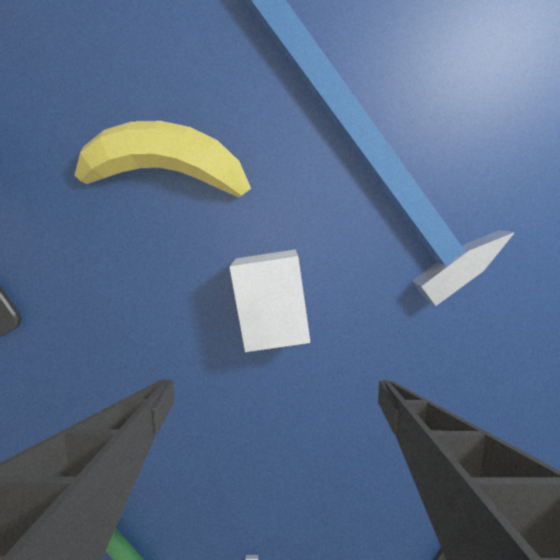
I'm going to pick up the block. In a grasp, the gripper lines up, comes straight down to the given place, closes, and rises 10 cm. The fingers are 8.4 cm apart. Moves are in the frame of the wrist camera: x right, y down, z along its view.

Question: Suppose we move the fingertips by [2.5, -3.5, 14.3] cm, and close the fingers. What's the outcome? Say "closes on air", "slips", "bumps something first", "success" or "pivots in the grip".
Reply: bumps something first

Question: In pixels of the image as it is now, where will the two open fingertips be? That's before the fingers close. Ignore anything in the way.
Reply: [256, 293] and [360, 293]

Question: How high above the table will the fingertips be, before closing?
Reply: 1.2 cm

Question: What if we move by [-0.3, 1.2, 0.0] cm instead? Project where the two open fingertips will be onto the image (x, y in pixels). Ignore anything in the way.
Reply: [166, 420] and [370, 420]

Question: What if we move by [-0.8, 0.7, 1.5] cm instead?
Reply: [167, 396] and [352, 397]

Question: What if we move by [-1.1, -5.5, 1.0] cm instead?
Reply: [155, 259] and [346, 260]

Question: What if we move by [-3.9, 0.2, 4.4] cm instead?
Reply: [124, 368] and [281, 369]

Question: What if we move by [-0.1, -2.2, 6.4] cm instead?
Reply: [204, 319] and [347, 320]

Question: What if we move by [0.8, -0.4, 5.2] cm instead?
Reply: [215, 354] and [366, 355]

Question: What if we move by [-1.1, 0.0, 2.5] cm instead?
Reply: [166, 374] and [341, 375]

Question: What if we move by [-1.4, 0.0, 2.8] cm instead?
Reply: [162, 372] and [334, 372]
